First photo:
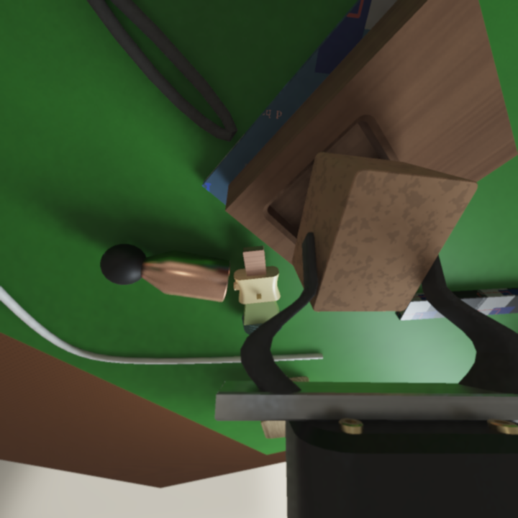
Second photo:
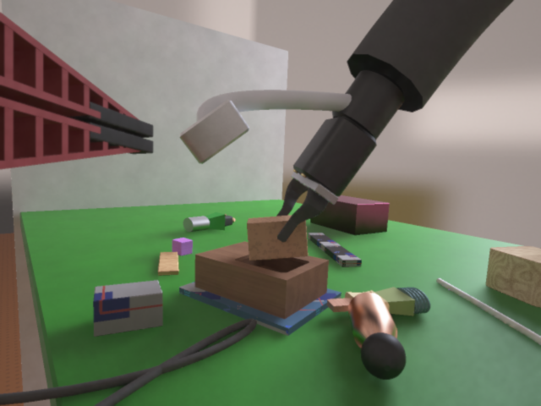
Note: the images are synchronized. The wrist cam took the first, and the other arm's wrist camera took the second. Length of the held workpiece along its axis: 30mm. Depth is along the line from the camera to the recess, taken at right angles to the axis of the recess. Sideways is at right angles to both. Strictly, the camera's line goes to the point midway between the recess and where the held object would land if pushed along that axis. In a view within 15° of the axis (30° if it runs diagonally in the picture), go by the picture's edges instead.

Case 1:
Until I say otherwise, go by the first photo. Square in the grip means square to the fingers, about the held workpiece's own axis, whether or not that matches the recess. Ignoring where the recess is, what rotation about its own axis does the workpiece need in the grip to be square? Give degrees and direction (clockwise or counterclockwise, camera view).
4.8° counterclockwise
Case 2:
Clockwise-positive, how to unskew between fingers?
-4.8°
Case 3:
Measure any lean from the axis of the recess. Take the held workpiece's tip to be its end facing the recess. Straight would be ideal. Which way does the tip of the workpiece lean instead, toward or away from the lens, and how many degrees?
Away from the lens, 1.6°
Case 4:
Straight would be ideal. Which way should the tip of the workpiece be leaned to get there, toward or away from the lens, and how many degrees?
Toward the lens, 1.6°
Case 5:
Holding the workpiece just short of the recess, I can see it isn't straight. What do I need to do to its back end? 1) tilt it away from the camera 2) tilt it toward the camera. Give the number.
1
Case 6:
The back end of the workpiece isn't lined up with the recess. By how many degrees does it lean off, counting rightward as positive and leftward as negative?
+6.9°
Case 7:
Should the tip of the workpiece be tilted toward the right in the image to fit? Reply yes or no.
yes
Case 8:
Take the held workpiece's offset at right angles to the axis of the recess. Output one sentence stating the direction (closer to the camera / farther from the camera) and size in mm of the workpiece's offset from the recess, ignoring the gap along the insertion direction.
The workpiece is 5 mm farther from the camera.
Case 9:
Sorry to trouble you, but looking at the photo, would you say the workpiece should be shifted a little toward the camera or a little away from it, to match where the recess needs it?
toward
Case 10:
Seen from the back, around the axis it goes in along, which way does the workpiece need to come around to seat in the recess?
Clockwise
